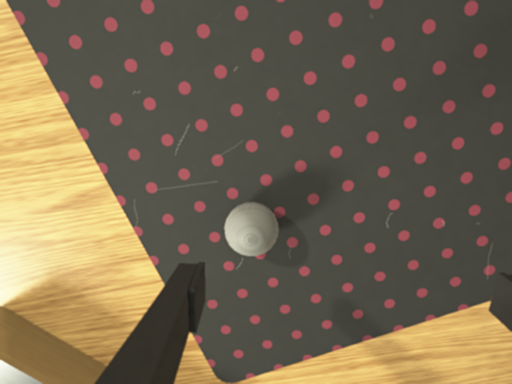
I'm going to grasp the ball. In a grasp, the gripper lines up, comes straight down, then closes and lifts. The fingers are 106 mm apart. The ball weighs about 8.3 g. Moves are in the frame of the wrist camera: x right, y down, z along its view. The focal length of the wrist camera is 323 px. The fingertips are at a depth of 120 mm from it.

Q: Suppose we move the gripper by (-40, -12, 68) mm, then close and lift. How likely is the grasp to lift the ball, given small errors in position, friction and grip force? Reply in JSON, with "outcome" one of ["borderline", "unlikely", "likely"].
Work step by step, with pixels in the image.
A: Open fingertips: (154, 227) and (336, 233)
Their height above the table: 8 mm
Way in: clear.
The fingers overlap it by 22 mm from their tips.
Width at the pads: 29 mm
Once gripped, the pads press on it head-on.
Weight: about 8.3 g
Center of mass: (251, 229), 4 mm horizontally from the middle of where it's gripped
The pads can hold that.
Answer: {"outcome": "likely"}

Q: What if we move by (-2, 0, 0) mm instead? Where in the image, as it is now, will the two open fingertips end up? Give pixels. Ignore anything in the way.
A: (198, 281) and (485, 291)

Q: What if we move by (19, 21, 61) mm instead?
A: (255, 289) and (445, 295)

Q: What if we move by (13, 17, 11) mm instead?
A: (241, 315) and (504, 325)
